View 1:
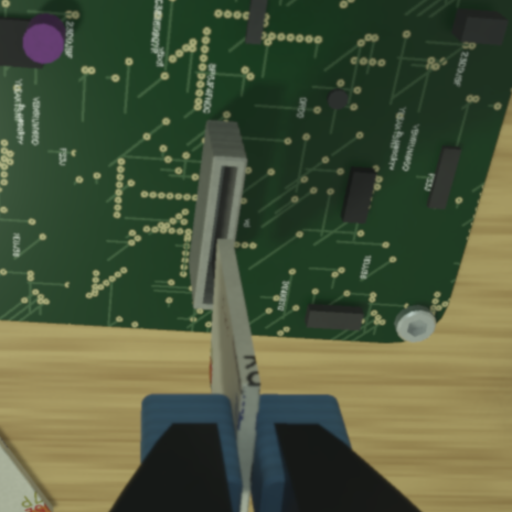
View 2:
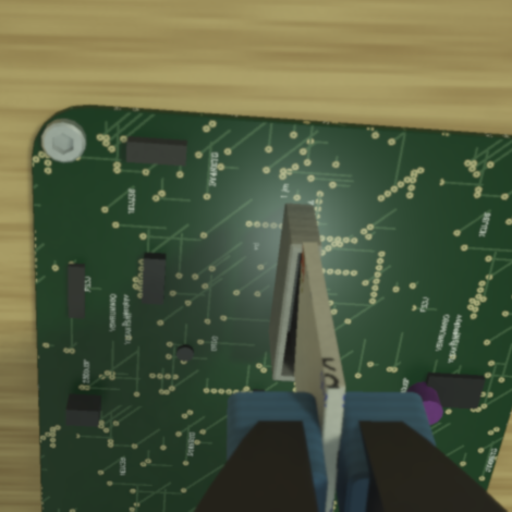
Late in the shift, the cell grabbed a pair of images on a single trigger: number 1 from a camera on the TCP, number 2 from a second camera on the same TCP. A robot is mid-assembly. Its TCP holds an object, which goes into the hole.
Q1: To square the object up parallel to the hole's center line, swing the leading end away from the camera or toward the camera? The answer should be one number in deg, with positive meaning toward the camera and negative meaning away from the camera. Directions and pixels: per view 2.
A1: 0
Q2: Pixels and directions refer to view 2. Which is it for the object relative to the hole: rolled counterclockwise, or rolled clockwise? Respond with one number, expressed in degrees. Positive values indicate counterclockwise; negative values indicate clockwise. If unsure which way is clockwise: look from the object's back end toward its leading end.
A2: 4
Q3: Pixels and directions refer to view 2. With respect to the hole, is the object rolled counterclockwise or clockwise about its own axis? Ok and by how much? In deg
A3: 4 deg counterclockwise
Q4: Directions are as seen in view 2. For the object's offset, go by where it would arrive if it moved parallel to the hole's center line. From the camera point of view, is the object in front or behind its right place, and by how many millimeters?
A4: In front, 7.0 mm
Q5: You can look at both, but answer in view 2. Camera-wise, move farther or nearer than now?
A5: Farther
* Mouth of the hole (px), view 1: (219, 238)
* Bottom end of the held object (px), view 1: (219, 308)
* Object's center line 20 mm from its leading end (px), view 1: (233, 398)
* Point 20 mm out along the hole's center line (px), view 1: (232, 314)
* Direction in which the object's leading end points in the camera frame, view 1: [-0.01, -0.48, 0.88]
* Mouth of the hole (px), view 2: (296, 317)
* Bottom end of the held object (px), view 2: (305, 310)
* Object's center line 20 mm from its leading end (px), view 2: (318, 399)
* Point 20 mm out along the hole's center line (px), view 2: (307, 399)
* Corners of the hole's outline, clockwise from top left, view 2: (298, 252), (313, 253), (295, 376), (280, 375)
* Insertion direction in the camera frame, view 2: [-0.01, -0.48, 0.88]
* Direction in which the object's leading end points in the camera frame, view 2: [-0.01, -0.48, 0.88]
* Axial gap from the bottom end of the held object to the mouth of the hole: 8.4 mm
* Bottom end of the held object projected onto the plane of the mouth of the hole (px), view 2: (300, 280)
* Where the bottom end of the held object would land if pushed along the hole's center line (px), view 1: (215, 277)
